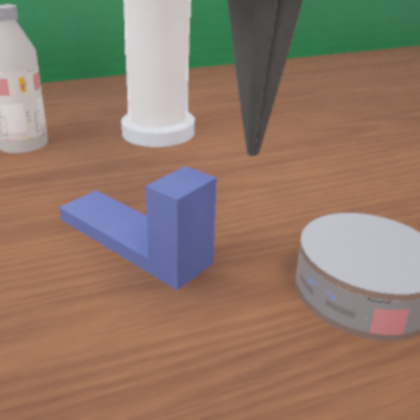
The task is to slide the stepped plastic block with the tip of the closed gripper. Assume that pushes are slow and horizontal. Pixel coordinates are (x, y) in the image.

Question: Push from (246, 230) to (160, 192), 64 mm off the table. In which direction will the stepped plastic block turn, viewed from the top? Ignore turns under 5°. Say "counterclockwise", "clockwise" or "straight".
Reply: clockwise
